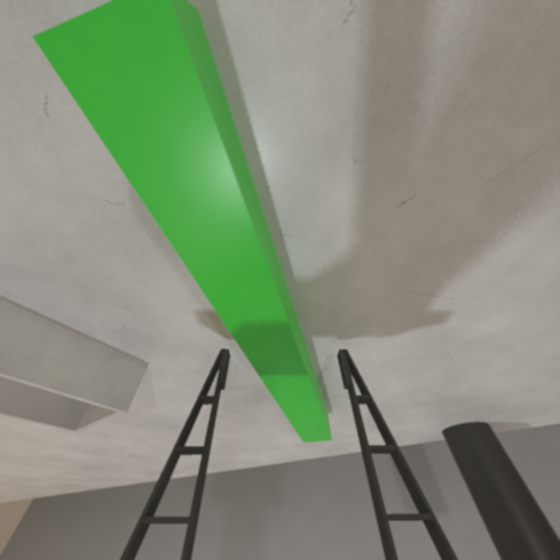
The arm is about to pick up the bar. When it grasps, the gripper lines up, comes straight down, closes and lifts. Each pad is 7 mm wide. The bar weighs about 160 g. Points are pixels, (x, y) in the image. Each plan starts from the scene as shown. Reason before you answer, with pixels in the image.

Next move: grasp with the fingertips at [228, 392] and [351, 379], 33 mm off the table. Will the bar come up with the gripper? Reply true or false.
Way in: clear.
Between the pads: nothing. They close 9 mm short of it.
Answer: false

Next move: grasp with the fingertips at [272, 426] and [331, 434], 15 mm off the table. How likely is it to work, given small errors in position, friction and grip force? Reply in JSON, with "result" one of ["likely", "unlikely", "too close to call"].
Way in: clear.
The fingers overlap it by 9 mm from their tips.
They meet a corner or a slope.
That's too steep for friction to hold.
Answer: {"result": "unlikely"}
